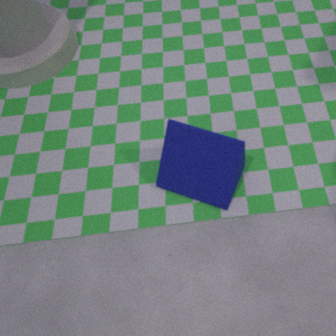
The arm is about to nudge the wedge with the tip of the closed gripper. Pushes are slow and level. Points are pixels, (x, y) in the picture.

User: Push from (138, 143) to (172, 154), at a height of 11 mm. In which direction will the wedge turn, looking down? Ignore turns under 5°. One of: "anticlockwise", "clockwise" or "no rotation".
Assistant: no rotation
